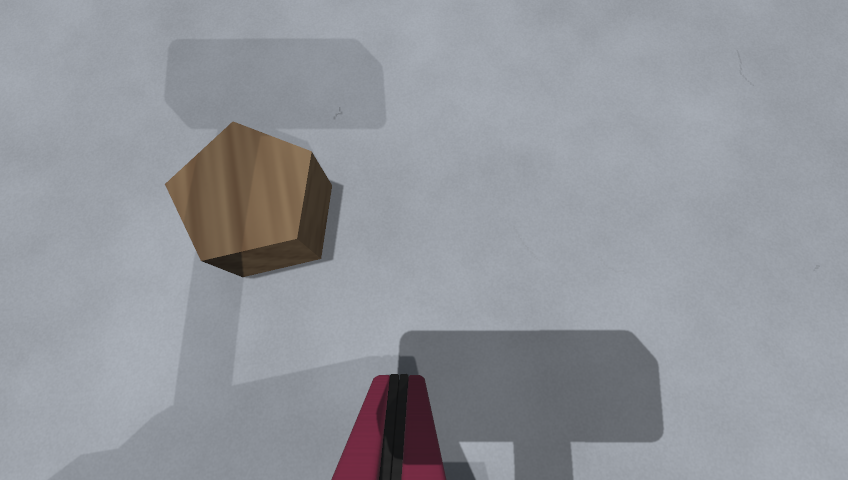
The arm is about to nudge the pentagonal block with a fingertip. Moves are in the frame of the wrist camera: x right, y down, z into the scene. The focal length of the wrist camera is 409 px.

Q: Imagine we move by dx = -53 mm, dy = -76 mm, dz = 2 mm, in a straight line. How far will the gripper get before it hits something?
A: About 42 mm

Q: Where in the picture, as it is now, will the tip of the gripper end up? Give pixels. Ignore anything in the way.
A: [209, 105]
